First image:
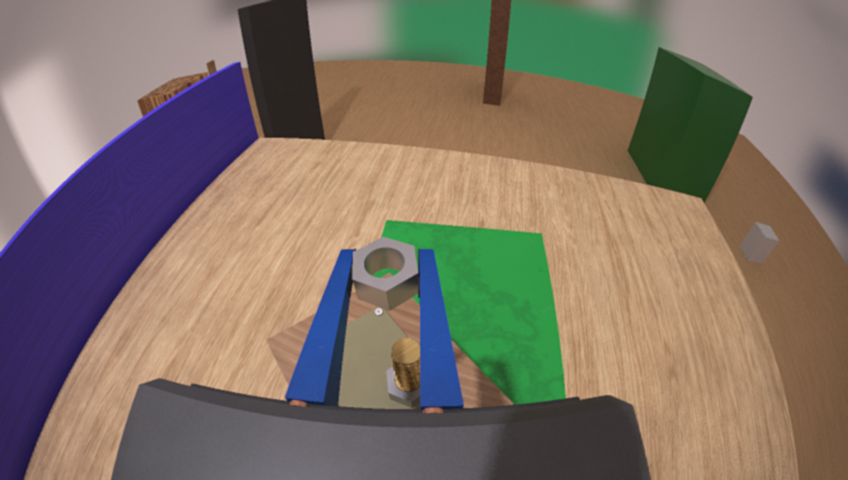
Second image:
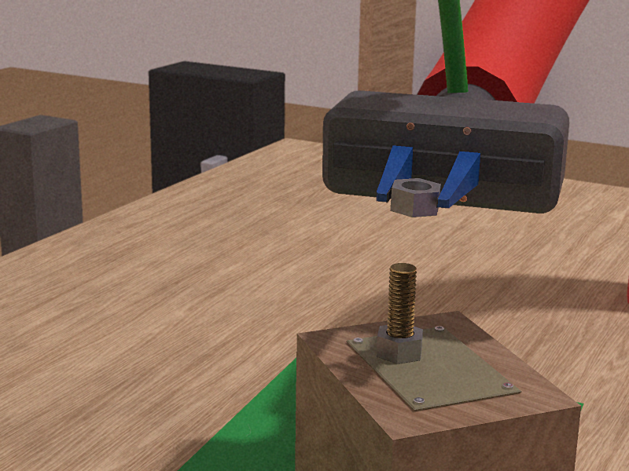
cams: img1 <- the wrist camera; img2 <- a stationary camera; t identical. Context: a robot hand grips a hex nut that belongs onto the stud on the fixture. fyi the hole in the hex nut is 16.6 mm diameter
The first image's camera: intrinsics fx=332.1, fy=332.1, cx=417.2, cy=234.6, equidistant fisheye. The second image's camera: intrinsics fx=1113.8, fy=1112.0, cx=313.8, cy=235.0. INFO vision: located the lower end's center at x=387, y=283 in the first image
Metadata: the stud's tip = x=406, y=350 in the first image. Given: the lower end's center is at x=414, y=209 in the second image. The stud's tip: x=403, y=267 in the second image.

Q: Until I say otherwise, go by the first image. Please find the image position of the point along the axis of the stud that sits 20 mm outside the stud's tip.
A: x=405, y=331

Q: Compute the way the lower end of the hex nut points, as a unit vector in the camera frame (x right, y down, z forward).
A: [0.04, 0.73, 0.69]

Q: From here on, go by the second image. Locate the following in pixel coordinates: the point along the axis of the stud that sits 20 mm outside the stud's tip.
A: x=404, y=234

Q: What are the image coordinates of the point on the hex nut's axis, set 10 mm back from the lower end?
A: x=416, y=192

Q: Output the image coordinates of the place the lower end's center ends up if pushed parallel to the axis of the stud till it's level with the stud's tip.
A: x=411, y=276

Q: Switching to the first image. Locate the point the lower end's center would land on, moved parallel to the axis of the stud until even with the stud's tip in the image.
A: x=393, y=328

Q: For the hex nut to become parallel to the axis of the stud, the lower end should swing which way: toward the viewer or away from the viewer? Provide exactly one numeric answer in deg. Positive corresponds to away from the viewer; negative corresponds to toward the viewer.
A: 1

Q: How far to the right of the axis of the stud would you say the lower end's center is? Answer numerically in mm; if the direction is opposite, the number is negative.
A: -5.8

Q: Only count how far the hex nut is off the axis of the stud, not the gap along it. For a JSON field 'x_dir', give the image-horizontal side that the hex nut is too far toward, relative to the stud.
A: left

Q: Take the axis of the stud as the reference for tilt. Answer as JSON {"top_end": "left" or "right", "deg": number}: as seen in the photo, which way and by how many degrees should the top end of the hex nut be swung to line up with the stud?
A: {"top_end": "right", "deg": 2}

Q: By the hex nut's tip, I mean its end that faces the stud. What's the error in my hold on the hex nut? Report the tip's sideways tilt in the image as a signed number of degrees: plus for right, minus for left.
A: 2°

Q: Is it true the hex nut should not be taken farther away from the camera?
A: Yes

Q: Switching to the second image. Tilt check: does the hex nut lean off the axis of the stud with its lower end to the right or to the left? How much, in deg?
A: 2° left
